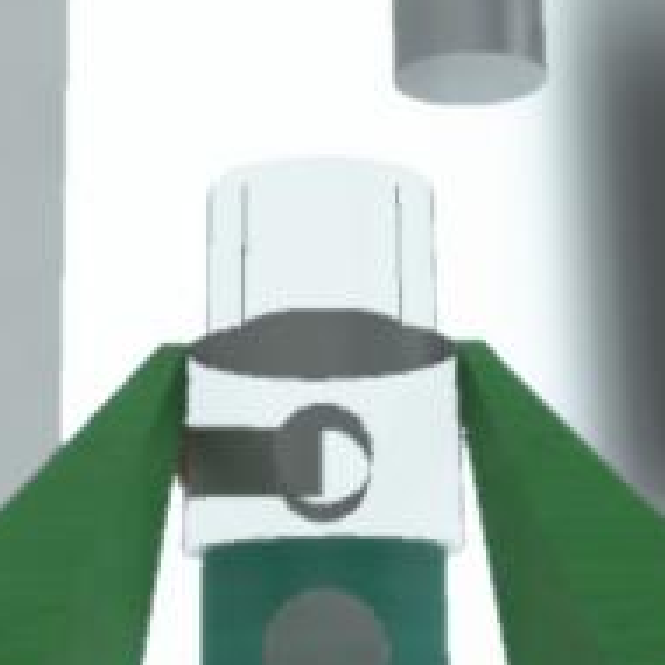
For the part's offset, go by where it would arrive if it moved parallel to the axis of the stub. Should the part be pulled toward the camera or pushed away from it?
pulled

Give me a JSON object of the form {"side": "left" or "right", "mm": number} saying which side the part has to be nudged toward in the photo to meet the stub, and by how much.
{"side": "right", "mm": 15.5}
